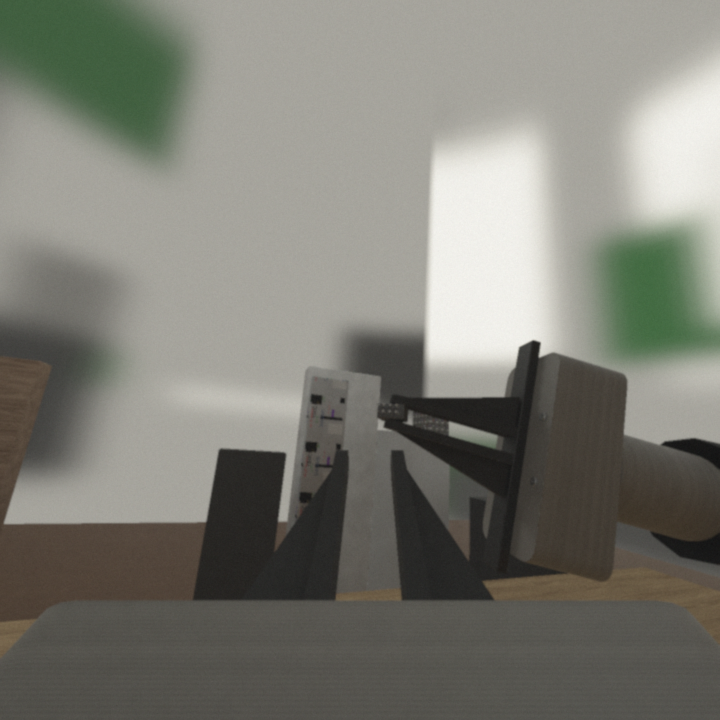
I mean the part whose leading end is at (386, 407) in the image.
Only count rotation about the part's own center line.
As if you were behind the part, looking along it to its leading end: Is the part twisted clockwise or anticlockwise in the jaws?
clockwise

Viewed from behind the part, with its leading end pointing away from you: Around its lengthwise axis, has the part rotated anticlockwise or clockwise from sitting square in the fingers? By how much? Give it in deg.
clockwise, 9°

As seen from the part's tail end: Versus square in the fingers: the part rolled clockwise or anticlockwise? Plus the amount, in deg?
clockwise, 9°

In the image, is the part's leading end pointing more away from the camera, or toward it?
toward

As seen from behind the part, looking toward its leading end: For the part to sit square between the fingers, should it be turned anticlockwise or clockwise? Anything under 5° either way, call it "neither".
anticlockwise
